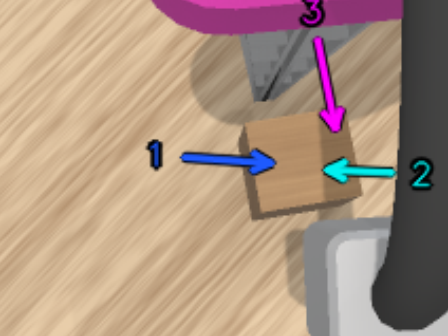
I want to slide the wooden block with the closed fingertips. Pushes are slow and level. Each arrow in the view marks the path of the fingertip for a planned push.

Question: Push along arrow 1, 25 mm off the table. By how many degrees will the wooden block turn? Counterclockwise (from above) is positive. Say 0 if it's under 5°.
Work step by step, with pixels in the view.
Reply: The push goes from [184, 157] to [270, 163].
In the view, it goes mostly right.
The center of mass is at [295, 167]. Projected to the push's height, it's at [298, 164].
The push's line passes through the center of mass.
Pushing right, through the center of mass, slides it with almost no turn.
Answer: 0
